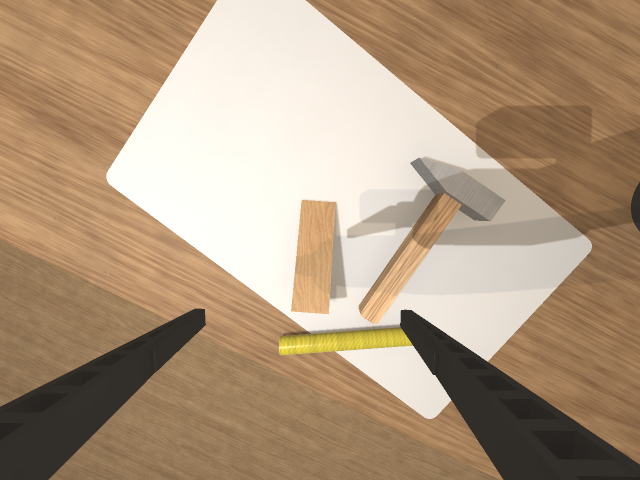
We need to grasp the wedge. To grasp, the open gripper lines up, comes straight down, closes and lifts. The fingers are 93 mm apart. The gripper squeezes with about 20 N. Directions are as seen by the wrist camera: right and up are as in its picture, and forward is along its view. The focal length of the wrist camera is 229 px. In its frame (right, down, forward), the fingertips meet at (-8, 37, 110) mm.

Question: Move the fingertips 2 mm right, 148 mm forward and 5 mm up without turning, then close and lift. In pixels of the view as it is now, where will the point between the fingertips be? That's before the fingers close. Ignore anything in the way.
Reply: (314, 268)

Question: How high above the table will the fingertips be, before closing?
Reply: 15 mm

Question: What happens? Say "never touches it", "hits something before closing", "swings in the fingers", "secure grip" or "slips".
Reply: secure grip
